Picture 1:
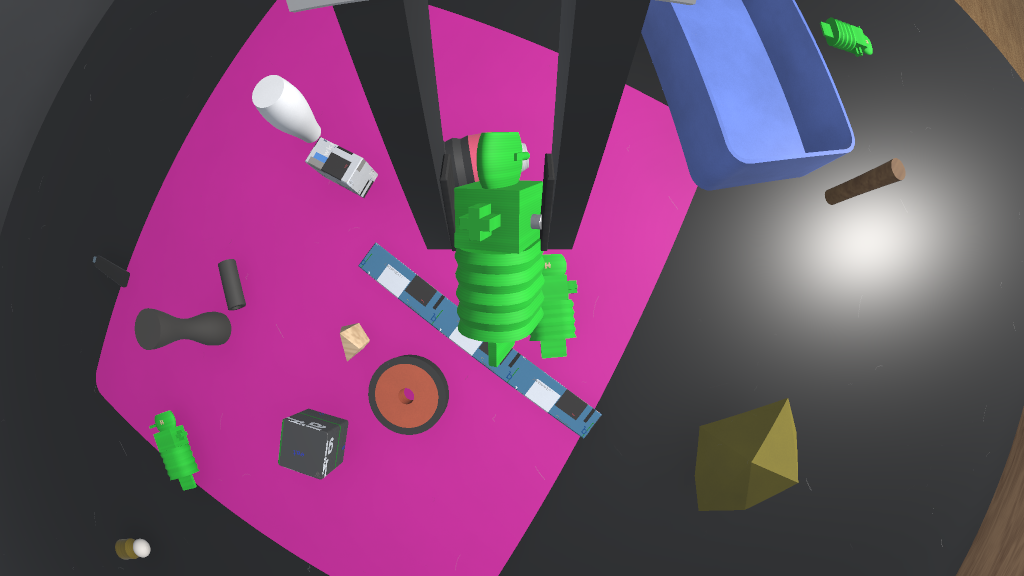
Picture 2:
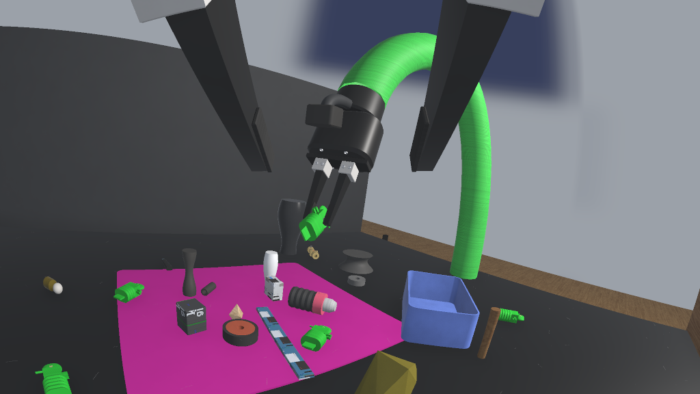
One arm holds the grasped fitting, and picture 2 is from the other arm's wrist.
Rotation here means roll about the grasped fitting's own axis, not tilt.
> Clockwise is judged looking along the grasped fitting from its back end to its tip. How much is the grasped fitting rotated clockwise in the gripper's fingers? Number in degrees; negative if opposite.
20

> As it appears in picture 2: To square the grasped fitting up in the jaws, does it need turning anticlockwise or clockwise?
Clockwise

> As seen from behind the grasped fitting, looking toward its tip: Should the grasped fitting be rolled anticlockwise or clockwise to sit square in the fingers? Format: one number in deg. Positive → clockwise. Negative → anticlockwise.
-20
